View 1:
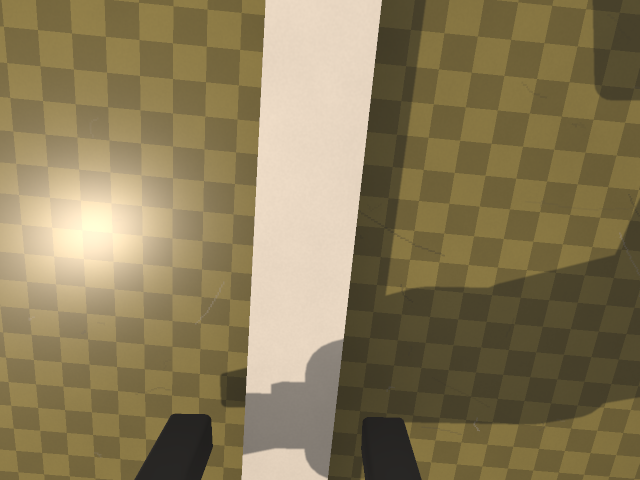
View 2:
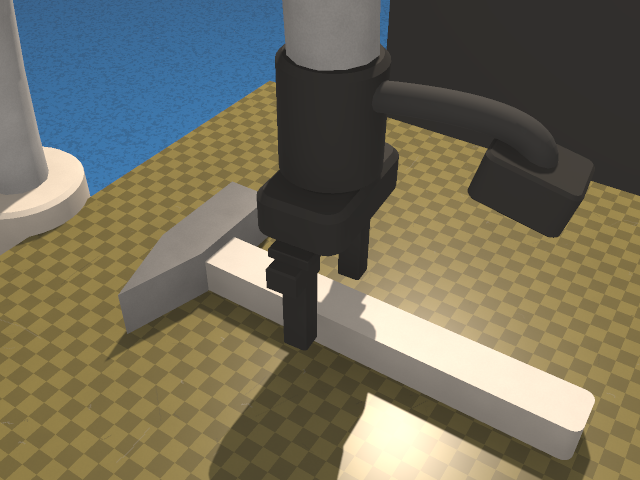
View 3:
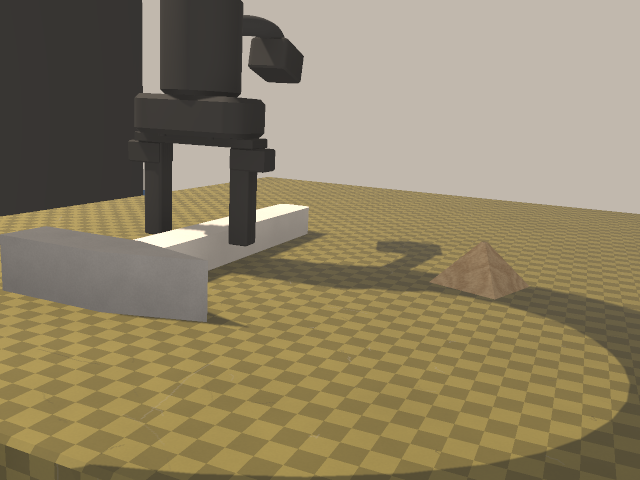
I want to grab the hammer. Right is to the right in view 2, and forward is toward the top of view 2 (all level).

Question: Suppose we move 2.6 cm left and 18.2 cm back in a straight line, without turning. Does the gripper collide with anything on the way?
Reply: Yes
